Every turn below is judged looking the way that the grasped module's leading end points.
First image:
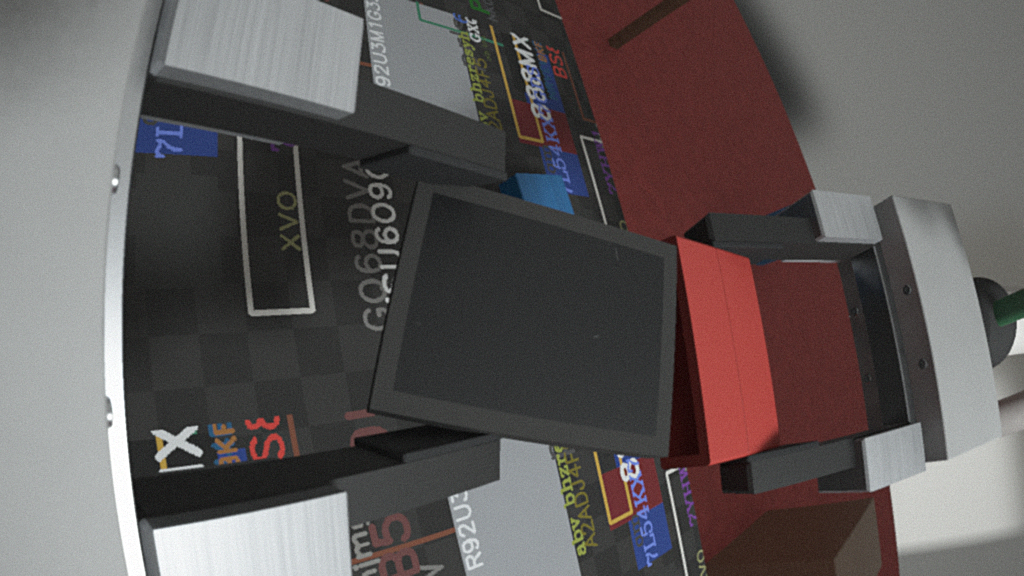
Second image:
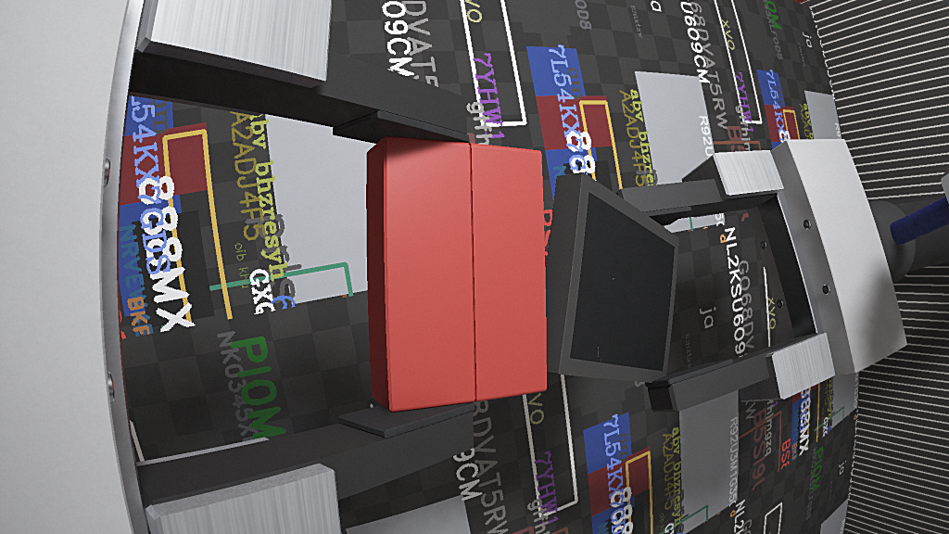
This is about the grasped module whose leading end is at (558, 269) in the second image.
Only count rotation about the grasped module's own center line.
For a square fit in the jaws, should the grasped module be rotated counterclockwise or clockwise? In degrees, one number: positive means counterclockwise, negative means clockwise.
-17

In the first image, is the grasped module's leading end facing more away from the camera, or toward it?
Away

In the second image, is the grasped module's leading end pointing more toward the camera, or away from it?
Toward

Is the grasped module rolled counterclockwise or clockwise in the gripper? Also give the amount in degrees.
Counterclockwise, 17°
